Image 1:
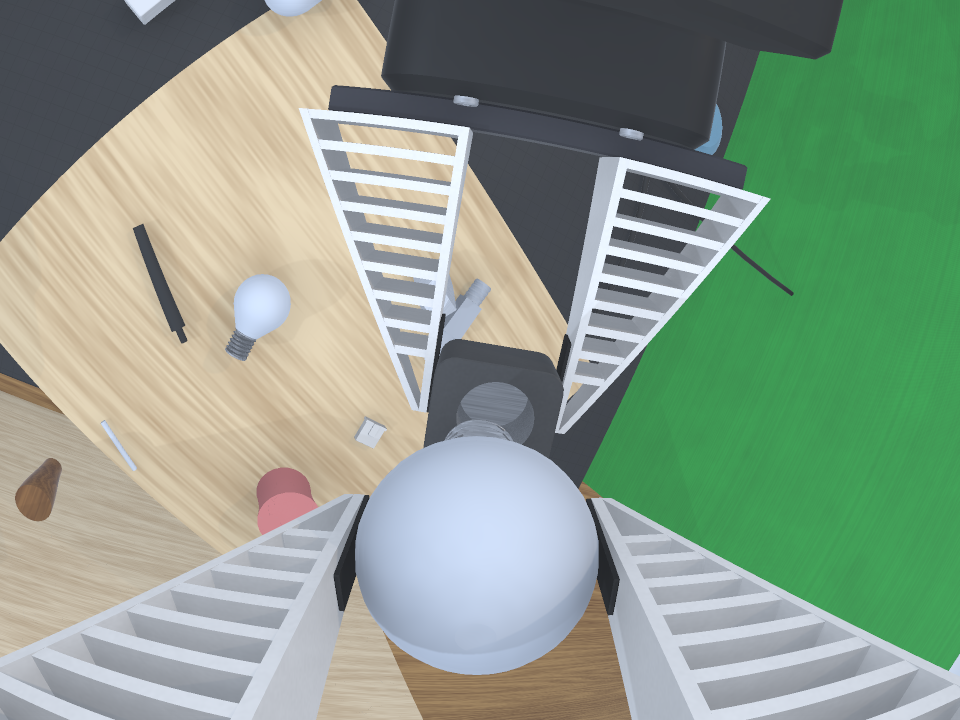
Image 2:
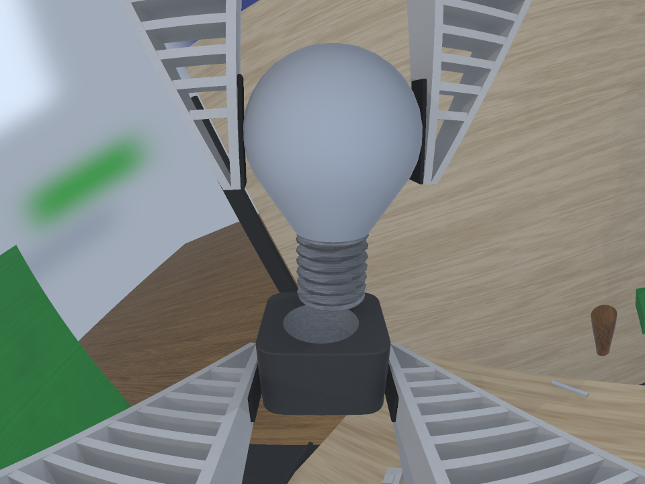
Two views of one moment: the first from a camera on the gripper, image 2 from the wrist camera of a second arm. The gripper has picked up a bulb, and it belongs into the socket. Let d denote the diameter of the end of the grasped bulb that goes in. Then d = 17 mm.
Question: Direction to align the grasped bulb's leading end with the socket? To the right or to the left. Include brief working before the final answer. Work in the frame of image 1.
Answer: Leading end at (478,452), socket at (495,419)
Gap along the axis ≈ 3.0 mm
Pushed straight in, it lands at (478,446)
Its miss has a component of 17.4 px to the left
Scale that way ≈ 4.43 px/mm
Offset = 17.4 / 4.43 = 3.9 mm
So: Right
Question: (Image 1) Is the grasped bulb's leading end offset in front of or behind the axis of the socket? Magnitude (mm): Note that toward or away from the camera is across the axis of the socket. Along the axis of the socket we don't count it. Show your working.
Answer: Image 1: leading end at (478,452), socket at (495,419)
Image 2: leading end at (331,295), socket at (321,321)
Let g be the gap along the axis, d the offset away from image 1's camera, and s the offset to the right in image 1
s ≈ -3.9 mm
In image 1 it looks 7.2 mm out along the axis: 0.37 g + 0.93 d + 0.04 s = 7.2
In image 2 it looks 6.4 mm out along the axis: 0.85 g + 0.52 d - 0.1 s = 6.4
Solving: g = 2.9 mm, d = 6.7 mm
So: Behind, 6.7 mm
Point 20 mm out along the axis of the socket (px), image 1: (497,457)
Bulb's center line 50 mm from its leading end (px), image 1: (476,599)
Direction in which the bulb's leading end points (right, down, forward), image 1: [0.00, -0.25, 0.97]
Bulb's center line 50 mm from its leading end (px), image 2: (332,81)
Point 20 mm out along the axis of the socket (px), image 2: (320,240)
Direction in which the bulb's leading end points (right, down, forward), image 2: [0.00, 0.95, 0.33]
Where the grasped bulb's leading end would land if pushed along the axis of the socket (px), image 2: (331,306)
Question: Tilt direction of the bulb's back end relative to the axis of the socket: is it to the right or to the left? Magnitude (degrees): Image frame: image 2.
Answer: 0°
